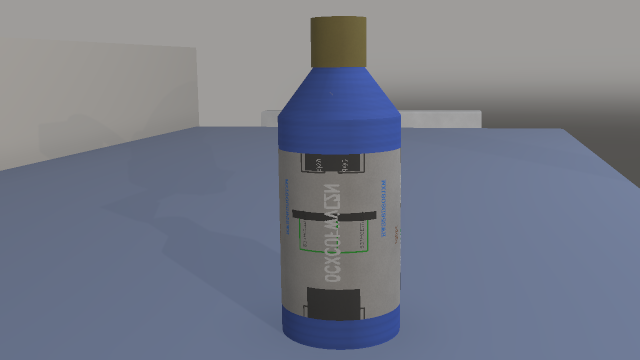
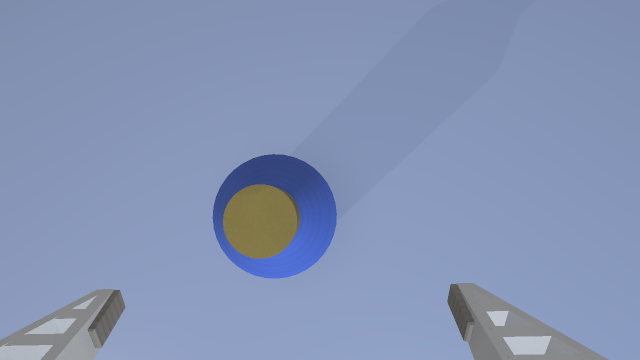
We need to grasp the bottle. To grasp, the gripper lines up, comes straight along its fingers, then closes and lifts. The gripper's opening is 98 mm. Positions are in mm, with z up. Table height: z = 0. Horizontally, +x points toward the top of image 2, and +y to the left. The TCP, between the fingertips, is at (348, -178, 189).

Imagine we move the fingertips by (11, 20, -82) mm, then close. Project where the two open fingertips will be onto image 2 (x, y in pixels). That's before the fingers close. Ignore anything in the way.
(167, 235) and (356, 231)

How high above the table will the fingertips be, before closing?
107 mm

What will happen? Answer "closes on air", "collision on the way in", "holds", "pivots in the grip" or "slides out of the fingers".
holds

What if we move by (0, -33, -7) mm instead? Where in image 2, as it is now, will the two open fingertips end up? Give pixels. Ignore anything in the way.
(237, 291) and (541, 286)

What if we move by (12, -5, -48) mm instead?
(192, 240) and (420, 236)

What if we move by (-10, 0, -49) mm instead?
(181, 293) and (409, 289)

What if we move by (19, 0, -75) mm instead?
(201, 220) and (396, 216)

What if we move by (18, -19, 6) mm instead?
(181, 239) and (522, 234)

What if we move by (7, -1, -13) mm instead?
(145, 265) and (436, 261)
